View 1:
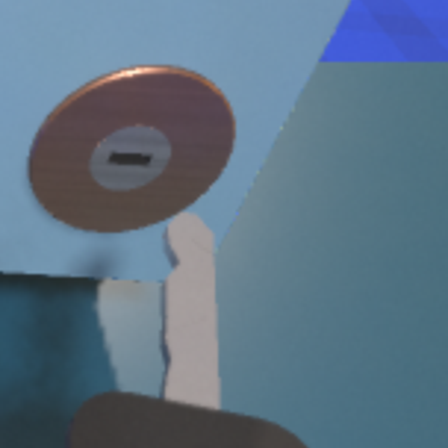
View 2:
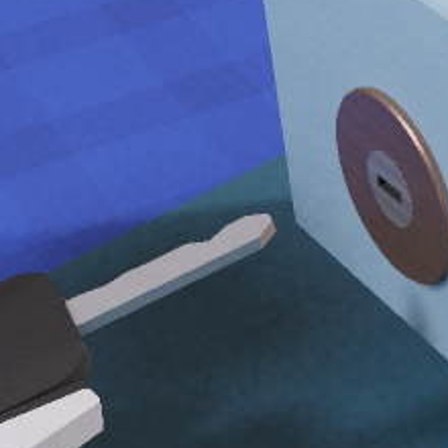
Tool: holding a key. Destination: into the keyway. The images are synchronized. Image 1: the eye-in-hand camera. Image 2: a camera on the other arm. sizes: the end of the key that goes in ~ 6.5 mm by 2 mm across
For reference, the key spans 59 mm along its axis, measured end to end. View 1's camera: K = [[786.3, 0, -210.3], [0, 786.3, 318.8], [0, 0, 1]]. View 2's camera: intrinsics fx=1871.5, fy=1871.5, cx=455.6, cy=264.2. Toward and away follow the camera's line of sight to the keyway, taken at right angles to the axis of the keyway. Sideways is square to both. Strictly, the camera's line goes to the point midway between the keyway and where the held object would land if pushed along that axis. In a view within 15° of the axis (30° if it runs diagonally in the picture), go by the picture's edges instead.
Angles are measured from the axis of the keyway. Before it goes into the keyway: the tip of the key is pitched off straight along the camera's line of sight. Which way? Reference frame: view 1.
Toward the lens
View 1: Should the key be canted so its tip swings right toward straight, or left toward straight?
Left
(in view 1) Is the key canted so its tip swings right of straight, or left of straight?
Right
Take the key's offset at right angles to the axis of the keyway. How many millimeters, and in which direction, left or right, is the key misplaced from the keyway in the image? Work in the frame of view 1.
4.0 mm, right
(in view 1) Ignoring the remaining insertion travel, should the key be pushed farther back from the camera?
Yes.
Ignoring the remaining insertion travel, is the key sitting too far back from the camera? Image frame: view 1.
No.
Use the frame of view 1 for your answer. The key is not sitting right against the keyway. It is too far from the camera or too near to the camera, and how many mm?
Too near to the camera, by 2.6 mm.
